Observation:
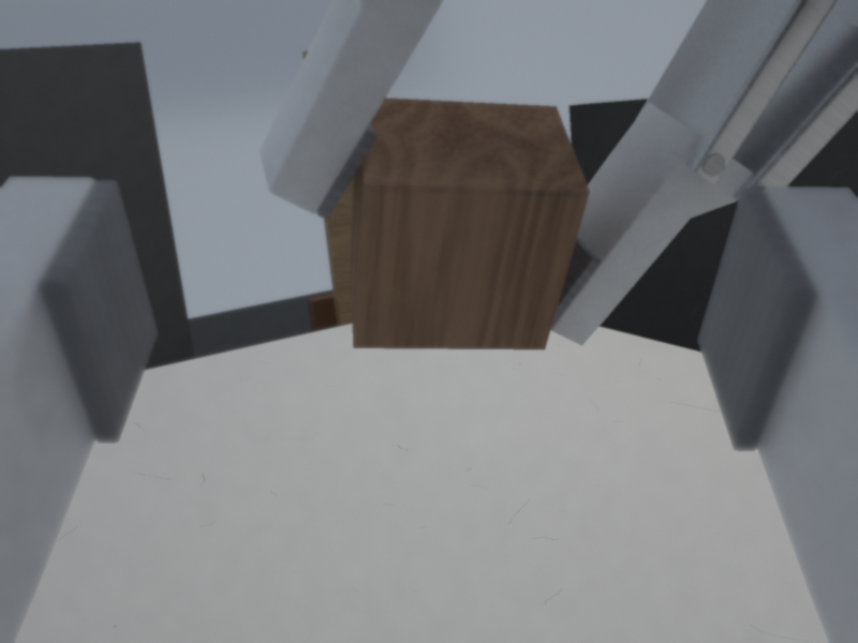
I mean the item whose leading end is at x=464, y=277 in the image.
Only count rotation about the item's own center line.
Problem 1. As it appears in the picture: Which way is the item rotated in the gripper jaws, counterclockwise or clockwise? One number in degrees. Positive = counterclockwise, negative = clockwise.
29.7
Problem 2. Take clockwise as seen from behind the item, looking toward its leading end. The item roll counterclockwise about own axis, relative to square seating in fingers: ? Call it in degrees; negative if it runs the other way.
-29.7
